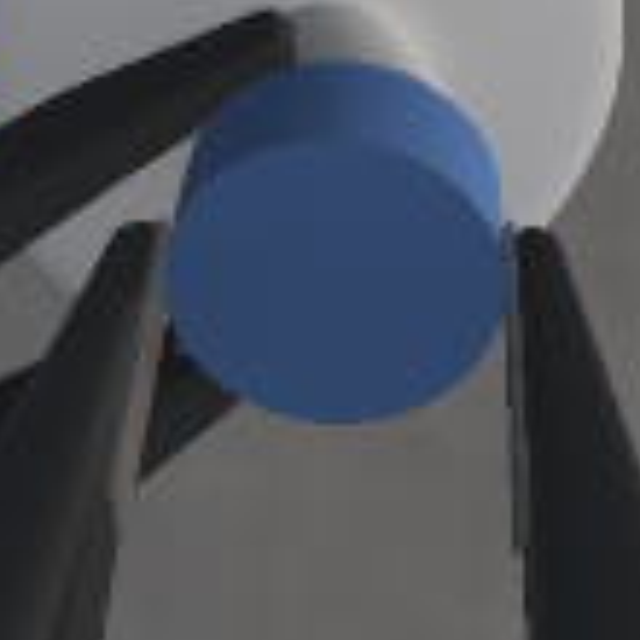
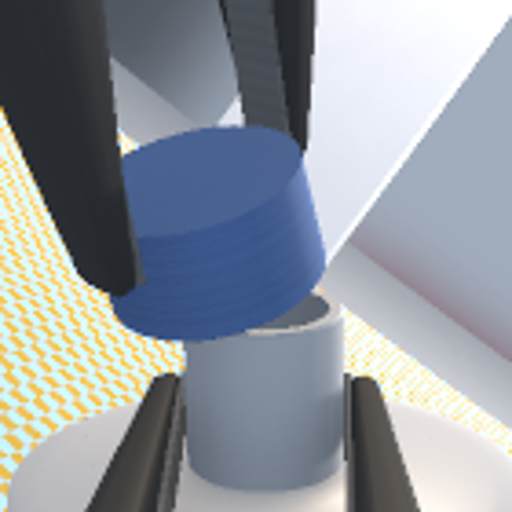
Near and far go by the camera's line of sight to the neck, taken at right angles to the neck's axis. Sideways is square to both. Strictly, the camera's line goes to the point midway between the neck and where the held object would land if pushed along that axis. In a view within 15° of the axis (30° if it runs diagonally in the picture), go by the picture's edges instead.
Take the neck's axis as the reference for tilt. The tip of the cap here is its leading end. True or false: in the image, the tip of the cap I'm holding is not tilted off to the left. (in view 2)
True
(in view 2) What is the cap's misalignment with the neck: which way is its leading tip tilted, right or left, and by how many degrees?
Right, 13 degrees
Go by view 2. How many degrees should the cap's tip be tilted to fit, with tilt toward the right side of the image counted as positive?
-13°
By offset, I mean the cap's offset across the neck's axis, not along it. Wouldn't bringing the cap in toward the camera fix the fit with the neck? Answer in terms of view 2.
No
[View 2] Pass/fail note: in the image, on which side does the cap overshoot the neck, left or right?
Left
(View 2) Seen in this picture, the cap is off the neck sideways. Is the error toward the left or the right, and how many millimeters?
Toward the left, 5 mm
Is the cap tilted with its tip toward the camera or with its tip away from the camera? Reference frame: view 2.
It's tilted 13° with its tip away from the camera.
